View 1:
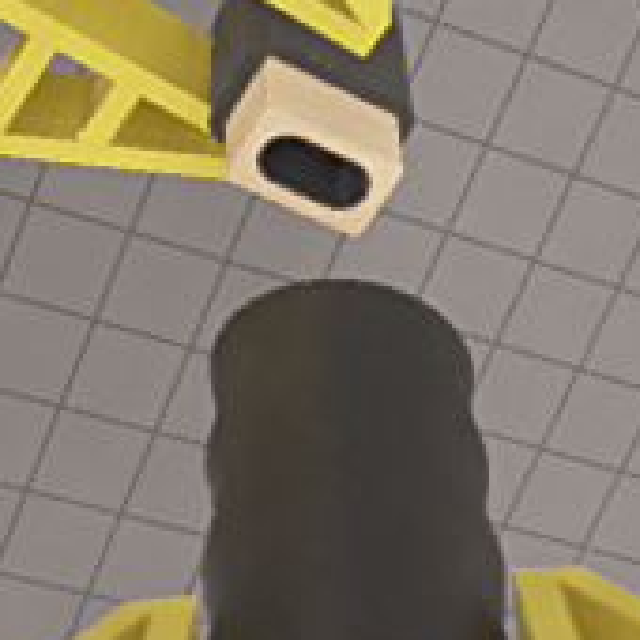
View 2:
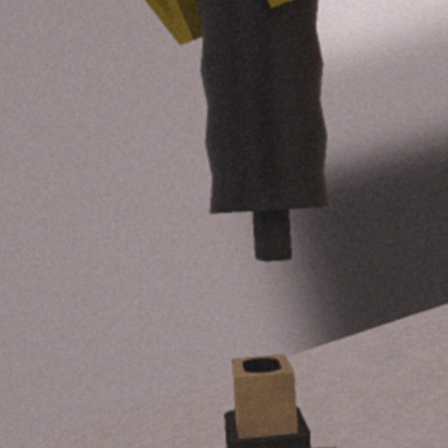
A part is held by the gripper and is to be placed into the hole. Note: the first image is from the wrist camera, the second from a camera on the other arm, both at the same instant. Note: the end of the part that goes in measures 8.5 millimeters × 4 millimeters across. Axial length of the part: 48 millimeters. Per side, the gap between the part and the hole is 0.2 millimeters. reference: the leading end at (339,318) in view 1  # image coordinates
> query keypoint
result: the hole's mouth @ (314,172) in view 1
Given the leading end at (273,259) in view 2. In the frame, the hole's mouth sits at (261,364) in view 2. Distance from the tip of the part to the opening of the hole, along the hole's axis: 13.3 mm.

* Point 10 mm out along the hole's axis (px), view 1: (317,248)
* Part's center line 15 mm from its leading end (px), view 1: (348,462)
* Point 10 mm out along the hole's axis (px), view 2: (256,287)
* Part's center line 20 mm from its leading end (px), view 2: (264,106)
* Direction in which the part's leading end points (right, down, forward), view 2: [0.06, 1.00, 0.05]
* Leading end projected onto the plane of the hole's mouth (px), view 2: (279,358)
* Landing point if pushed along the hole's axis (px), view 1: (332,213)

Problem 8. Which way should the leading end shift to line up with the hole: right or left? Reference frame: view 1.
Left

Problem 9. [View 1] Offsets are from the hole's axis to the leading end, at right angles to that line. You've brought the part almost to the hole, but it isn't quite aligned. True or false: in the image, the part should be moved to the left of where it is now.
True

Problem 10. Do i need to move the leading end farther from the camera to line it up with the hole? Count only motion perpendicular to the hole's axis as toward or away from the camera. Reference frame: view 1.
No

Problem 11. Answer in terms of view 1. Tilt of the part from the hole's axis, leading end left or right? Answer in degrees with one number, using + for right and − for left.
0.0

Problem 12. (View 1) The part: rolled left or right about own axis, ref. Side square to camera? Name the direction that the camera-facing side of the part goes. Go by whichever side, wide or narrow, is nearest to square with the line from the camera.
Right

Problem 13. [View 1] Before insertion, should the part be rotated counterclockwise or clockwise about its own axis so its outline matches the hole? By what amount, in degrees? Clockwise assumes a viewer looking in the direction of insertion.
6.7 degrees clockwise

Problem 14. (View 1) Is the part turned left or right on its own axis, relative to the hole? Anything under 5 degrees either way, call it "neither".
Left
